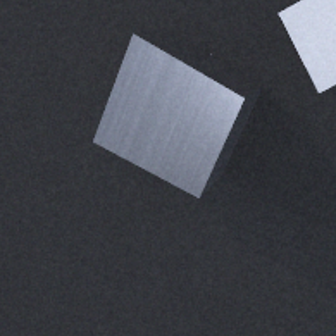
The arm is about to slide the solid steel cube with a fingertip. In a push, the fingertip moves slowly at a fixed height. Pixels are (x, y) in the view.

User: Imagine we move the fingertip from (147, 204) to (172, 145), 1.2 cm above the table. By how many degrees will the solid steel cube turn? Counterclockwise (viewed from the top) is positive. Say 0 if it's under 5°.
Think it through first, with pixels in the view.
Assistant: In the view, it goes mostly up.
The center of mass is at (183, 111). Projected to the push's height, it's at (187, 109).
The push's line passes through the center of mass.
Pushing up, through the center of mass, slides it with almost no turn.
Answer: 0
